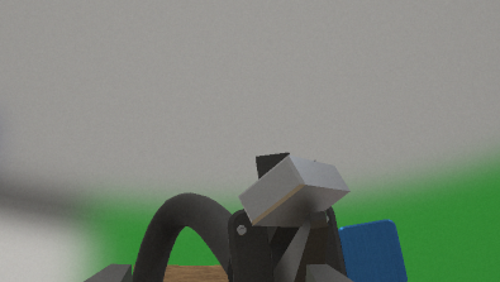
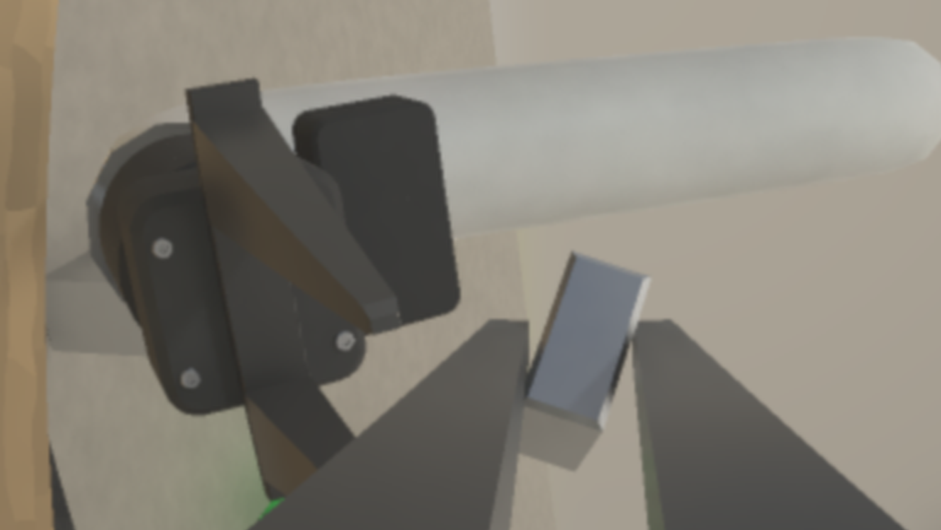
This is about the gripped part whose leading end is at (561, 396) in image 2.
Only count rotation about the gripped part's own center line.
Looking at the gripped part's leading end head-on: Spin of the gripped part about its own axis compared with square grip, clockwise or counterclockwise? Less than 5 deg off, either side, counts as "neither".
counterclockwise

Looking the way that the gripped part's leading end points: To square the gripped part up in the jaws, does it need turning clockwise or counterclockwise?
counterclockwise

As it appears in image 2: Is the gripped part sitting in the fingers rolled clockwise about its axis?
yes

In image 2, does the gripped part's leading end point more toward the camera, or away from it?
away
